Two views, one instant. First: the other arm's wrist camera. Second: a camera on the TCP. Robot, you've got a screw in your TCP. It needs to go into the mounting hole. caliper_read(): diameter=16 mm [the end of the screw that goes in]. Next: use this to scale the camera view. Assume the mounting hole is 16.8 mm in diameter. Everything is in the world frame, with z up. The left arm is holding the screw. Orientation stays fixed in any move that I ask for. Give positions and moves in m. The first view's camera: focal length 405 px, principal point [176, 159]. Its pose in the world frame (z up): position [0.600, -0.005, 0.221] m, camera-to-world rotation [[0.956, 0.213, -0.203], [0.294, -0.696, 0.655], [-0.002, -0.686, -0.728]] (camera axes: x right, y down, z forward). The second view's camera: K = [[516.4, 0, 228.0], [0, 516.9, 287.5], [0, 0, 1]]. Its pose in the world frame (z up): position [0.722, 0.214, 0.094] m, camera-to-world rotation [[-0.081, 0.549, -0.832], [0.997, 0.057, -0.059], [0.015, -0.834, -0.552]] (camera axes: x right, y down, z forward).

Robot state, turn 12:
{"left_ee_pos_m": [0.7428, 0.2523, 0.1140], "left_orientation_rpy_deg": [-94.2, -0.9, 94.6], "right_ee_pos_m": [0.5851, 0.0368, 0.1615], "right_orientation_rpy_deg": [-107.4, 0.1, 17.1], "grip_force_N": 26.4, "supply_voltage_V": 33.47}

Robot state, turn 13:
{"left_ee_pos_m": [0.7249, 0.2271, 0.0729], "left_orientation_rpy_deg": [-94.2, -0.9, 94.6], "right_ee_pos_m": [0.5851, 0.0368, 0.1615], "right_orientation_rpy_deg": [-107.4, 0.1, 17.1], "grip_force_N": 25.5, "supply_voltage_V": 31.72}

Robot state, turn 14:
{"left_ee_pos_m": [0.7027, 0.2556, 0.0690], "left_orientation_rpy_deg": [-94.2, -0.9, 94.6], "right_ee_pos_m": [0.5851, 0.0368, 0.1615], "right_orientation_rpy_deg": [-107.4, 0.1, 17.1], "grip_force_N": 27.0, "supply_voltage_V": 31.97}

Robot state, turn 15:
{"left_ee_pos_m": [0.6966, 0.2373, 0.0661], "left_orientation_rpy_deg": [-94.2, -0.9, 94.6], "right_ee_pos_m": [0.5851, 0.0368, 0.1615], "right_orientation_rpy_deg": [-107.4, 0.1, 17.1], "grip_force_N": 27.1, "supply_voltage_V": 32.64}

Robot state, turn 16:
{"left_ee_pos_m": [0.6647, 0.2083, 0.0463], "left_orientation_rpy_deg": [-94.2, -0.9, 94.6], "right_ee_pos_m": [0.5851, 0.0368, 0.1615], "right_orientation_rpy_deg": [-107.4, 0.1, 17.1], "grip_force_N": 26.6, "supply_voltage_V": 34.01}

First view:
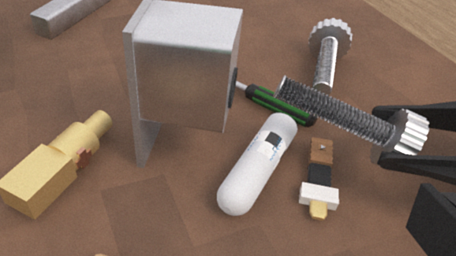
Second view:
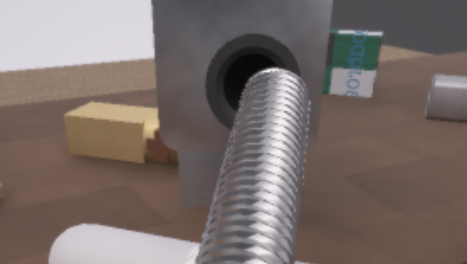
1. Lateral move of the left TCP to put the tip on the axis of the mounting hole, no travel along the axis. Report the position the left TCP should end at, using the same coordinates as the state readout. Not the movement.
[0.6650, 0.2038, 0.0430]
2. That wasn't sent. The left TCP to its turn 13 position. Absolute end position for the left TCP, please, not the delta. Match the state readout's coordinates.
[0.7249, 0.2271, 0.0729]
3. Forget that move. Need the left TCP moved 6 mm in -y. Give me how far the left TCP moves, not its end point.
[0.0000, -0.0060, 0.0000]
